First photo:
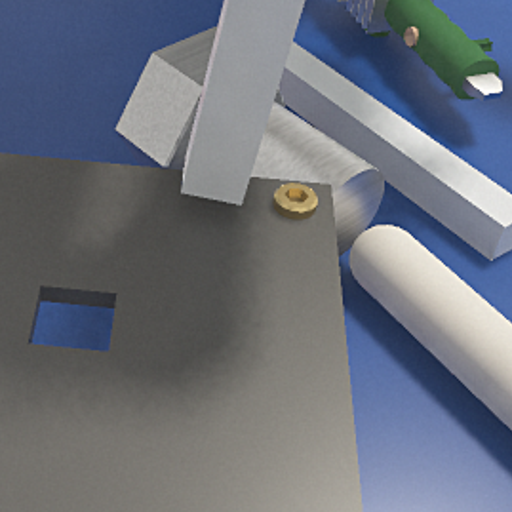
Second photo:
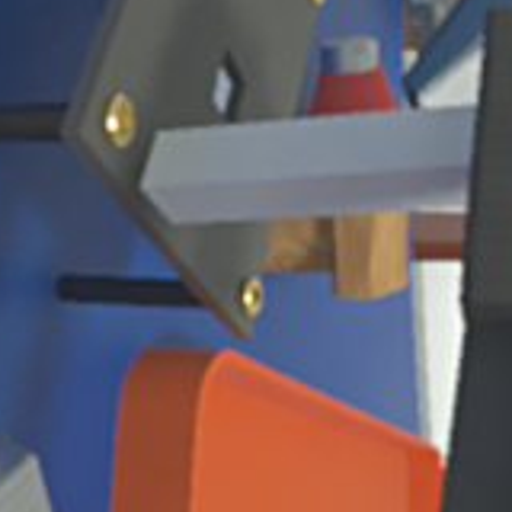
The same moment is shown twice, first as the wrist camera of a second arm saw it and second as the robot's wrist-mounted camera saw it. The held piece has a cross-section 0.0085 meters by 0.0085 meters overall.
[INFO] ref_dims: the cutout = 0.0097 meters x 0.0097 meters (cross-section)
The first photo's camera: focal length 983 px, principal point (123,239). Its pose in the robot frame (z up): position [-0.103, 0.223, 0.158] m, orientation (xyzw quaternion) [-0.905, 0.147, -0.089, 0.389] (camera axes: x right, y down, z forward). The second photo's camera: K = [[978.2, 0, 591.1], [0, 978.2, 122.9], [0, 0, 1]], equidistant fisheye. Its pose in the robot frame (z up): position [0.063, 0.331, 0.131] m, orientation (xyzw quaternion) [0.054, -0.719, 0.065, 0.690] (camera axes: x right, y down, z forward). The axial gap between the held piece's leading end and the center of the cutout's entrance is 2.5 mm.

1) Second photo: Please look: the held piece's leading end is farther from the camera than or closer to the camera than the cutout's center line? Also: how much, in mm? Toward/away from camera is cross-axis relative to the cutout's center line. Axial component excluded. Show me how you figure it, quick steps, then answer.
The second photo: tip at (164,178), cutout at (230,89)
The first photo: tip at (213,179), cutout at (73,317)
Let g be the gap along the axis, d the offset away from the second photo's camera, and s the offset downward in the second photo
s ≈ 12.3 mm
In the second photo it looks -9.1 mm out along the axis: 0.92 g + 0.4 d - 0.02 s = -9.1
In the first photo it looks 19.1 mm across the axis (right is positive): -0.88 d - 0.47 s = 19.1
Solving: g = 2.7 mm, d = -28.3 mm
=> 28.3 mm closer
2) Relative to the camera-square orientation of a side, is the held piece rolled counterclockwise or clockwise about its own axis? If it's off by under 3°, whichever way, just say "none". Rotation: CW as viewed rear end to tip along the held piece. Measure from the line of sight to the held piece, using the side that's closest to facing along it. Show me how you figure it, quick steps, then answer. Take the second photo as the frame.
Across its tip, its midline runs from (156,205) to (173,151)
Square to the camera, that would run from (167,211) to (162,145)
So it's rolled about 36° clockwise
=> clockwise
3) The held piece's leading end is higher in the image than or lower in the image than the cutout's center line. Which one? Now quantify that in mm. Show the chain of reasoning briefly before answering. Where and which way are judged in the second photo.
Tip at (164,178), cutout at (230,89)
Gap along the axis ≈ 2.5 mm
Pushed straight in, it lands at (148,178)
Its miss has a component of 86.0 px down in the image
Scale that way ≈ 7.02 px/mm
Offset = 86.0 / 7.02 = 12.3 mm
=> 12.3 mm lower
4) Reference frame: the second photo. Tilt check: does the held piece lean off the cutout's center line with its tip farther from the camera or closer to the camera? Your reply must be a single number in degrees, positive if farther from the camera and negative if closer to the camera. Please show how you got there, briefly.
If it were straight, the held piece would be seen about 63° from end-on
It's seen about 58° from end-on
Its rear end leans 63 - 58 = 5° closer to the camera, so its tip points farther from the camera
=> 5
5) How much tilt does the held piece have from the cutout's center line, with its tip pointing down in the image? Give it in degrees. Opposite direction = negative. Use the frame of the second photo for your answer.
3
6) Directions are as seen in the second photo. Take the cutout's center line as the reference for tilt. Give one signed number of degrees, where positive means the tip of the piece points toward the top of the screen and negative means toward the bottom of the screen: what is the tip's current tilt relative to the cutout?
-3
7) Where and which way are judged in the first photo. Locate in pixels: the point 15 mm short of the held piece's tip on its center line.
(237,91)
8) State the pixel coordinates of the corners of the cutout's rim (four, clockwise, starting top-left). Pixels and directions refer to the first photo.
(40,285), (116,293), (108,351), (27,343)
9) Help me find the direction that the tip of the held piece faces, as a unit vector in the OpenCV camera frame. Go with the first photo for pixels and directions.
[-0.15, 0.72, 0.68]
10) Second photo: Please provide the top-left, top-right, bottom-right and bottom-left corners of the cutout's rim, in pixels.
(226,46), (246,83), (233,132), (212,96)
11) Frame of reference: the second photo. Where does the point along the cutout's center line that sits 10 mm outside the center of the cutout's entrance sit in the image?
(289,87)
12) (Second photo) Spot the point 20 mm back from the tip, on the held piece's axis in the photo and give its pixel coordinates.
(302,168)
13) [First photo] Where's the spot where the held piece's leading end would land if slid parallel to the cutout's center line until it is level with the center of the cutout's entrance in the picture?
(211,193)
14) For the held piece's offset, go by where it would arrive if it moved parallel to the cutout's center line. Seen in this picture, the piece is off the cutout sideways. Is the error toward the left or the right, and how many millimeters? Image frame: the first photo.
Toward the right, 16.6 mm
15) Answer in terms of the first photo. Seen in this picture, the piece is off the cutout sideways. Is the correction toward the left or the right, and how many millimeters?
Toward the left, 16.6 mm
